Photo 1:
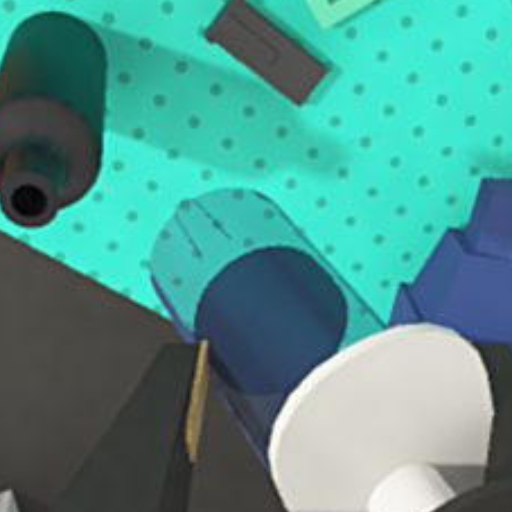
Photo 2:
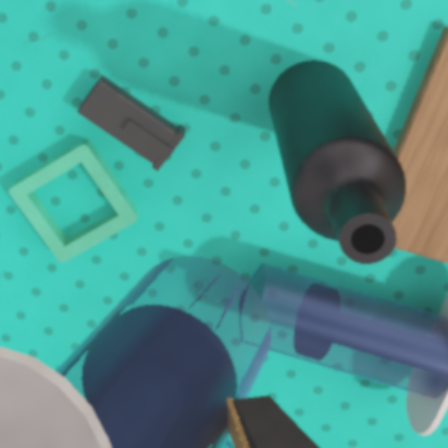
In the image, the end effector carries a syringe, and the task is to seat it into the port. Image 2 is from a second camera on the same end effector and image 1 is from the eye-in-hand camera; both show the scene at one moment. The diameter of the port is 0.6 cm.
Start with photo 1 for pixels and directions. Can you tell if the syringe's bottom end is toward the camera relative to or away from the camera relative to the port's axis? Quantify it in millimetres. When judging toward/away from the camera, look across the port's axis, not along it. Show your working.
Photo 1: tip at (187, 210), port at (29, 201)
Photo 2: tip at (225, 285), port at (367, 239)
Let g be the gap along the axis, d the offset away from photo 1's camera, and s the offset to the right in photo 1
s ≈ 25.2 mm
In photo 1 it looks -4.4 mm out along the axis: 0.39 g + 0.91 d - 0.16 s = -4.4
In photo 2 it looks -0.4 mm out along the axis: 0.46 g - 0.79 d - 0.41 s = -0.4
Solving: g = 12.0 mm, d = -5.6 mm
Final answer: 5.6 mm toward
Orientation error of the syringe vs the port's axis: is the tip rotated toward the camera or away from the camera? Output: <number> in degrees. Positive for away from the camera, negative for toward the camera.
-3
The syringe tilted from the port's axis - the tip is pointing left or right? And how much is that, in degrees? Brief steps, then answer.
Tip at (187, 210)
50 mm back along its center line: (322, 387)
If it were straight, that would be at (207, 374)
The difference has a component of 119.1 px right
At about 8.06 px/mm, that's 119.1 / 8.06 = 14.8 mm
Its tail end leans asin(14.8 / 50) = 17° that way, so its tip points left
Final answer: 17° left
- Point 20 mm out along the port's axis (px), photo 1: (18, 252)
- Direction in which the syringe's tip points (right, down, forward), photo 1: [-0.44, -0.56, 0.70]
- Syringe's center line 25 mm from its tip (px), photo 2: (179, 352)
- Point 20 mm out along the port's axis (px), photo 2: (390, 294)
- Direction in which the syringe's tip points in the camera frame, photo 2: [0.41, -0.24, 0.88]
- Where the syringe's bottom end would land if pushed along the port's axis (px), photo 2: (223, 253)
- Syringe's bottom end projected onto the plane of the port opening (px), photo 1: (183, 182)
